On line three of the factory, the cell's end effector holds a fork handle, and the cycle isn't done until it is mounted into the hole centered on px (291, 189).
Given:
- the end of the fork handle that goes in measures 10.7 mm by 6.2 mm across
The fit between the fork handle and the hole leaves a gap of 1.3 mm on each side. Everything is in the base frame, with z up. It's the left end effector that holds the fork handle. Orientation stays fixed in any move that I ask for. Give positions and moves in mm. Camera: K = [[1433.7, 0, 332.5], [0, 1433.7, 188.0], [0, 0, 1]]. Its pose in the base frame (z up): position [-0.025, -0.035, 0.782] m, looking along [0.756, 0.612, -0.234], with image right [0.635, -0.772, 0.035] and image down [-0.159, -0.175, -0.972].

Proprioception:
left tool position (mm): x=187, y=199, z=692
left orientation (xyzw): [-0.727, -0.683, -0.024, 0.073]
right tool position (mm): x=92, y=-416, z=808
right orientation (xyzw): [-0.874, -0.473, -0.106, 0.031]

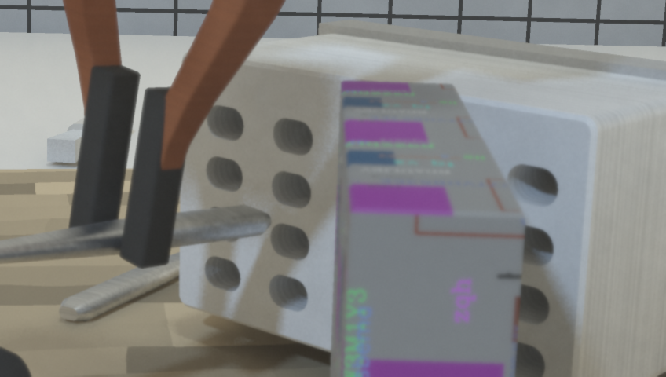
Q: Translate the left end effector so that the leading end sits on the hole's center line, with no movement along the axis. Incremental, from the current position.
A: x=0, y=1, z=5
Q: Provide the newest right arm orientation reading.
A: [-0.874, -0.473, -0.106, 0.031]
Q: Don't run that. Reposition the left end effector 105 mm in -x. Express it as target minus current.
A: x=-105, y=0, z=0
